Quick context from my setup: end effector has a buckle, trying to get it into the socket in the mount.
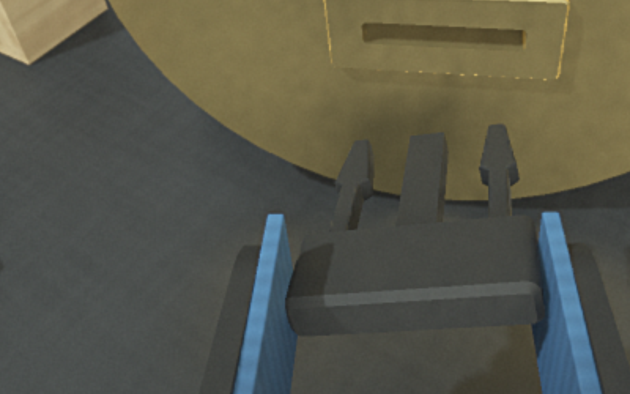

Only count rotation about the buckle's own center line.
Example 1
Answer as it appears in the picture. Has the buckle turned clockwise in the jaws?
no
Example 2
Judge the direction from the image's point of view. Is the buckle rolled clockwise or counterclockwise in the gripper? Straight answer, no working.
counterclockwise
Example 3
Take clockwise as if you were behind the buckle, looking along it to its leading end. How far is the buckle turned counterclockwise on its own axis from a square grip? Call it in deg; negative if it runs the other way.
+11
